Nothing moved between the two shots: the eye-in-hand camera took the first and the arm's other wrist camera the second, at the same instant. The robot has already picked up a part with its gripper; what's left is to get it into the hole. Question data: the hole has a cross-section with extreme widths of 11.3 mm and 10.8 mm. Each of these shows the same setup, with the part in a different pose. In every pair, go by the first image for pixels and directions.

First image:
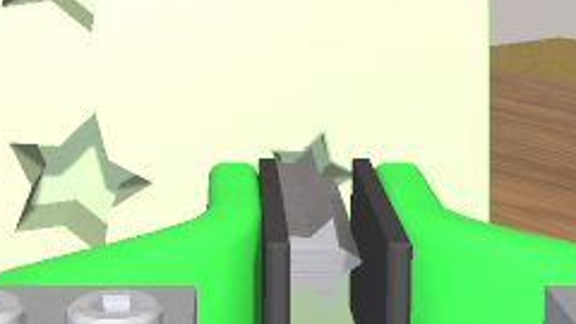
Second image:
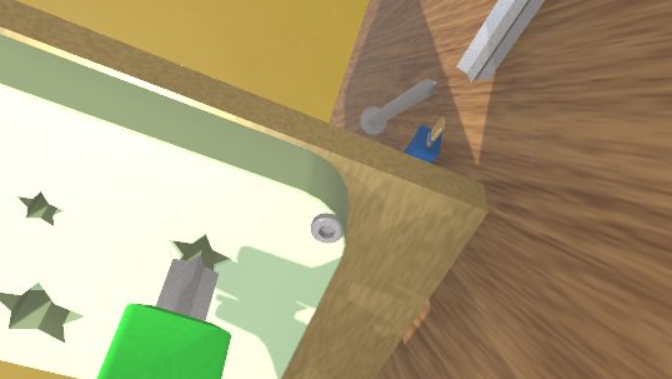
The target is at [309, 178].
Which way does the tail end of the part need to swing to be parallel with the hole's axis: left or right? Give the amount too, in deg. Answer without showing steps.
0°
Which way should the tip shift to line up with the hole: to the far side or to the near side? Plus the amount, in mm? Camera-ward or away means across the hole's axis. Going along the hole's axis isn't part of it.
far side, 0.4 mm
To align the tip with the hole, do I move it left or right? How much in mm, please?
right, 1.4 mm

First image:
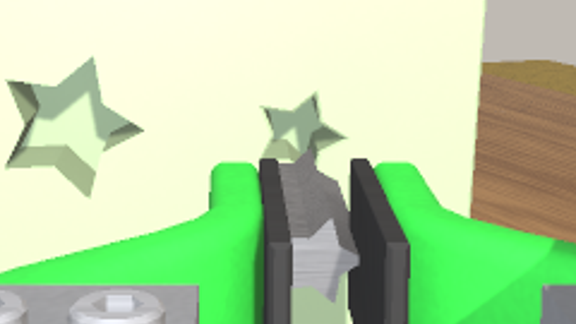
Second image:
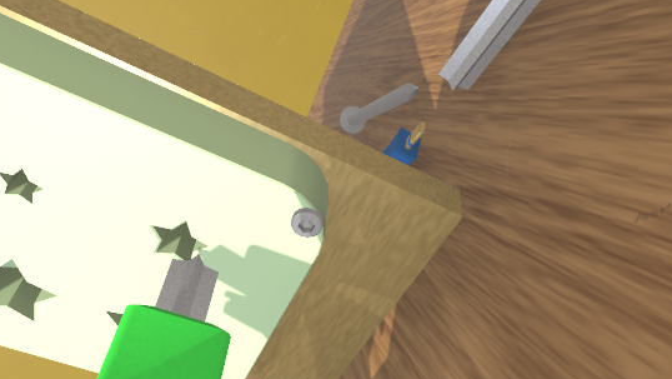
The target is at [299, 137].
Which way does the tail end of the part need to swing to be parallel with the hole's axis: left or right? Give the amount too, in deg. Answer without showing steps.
0°
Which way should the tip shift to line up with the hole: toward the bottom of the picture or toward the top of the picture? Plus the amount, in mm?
up, 4.5 mm
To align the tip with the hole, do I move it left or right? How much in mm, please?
right, 0.2 mm

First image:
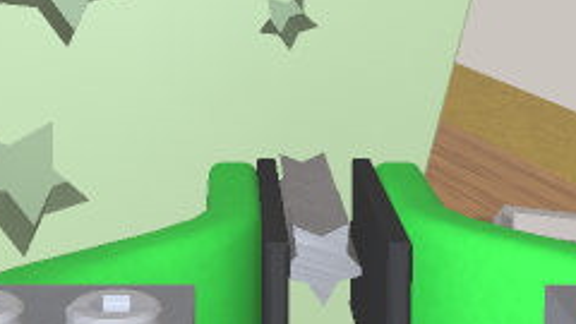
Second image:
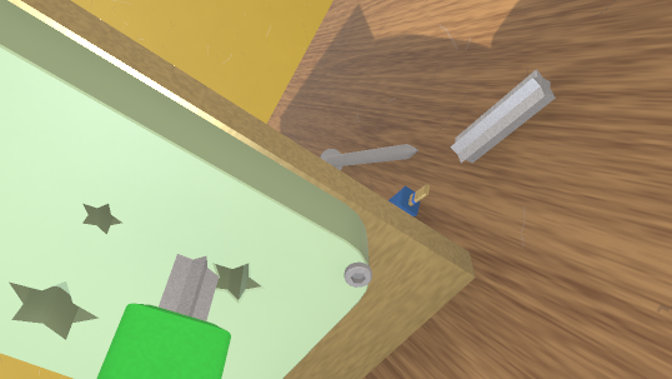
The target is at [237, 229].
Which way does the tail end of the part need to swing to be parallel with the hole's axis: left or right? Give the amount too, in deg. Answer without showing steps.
right, 2°
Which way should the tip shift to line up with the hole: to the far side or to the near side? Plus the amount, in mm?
far side, 6.8 mm
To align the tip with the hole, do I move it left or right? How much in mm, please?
left, 9.8 mm

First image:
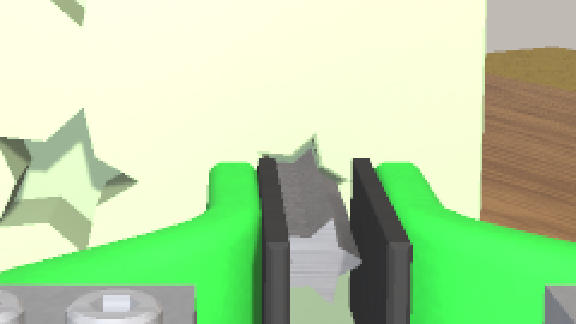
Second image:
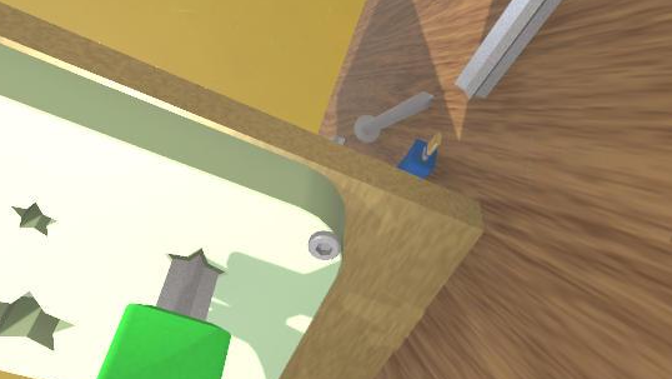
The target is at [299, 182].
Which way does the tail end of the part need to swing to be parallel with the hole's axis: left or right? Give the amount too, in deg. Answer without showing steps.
0°
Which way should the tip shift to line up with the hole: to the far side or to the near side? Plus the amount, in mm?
0.0 mm
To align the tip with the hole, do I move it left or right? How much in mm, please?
0.0 mm
